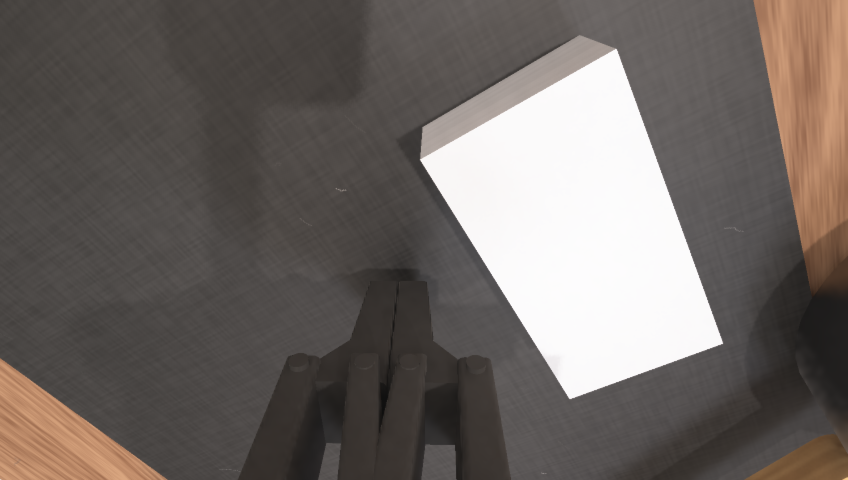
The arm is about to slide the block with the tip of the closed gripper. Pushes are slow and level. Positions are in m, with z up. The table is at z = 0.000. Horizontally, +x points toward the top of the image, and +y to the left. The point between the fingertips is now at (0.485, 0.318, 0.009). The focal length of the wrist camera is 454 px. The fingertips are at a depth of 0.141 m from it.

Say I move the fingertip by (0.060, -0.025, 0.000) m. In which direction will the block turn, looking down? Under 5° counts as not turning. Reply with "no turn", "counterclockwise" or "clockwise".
clockwise
